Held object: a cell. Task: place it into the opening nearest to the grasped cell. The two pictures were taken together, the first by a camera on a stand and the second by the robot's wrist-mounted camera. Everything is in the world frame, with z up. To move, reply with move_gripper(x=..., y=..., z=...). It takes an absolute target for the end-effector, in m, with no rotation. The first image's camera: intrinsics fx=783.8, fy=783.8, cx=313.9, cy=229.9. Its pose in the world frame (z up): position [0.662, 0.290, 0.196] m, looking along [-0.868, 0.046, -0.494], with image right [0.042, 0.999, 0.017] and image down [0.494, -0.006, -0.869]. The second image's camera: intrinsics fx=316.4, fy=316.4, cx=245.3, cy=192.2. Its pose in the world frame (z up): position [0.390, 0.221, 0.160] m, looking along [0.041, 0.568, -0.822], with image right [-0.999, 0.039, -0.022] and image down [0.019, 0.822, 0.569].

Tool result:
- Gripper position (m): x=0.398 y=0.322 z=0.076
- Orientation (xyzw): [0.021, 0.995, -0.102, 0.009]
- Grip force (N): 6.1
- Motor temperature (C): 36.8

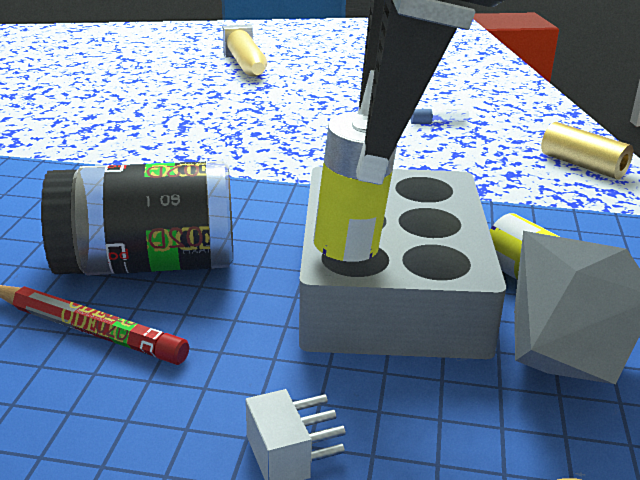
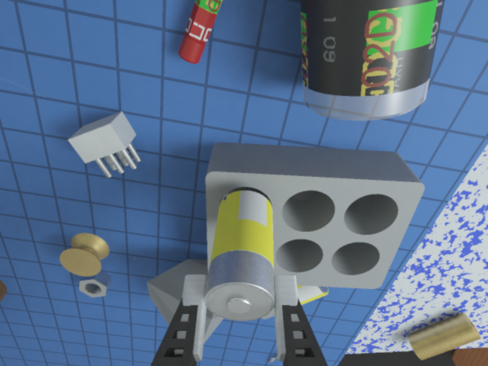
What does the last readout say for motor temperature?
36.8 C
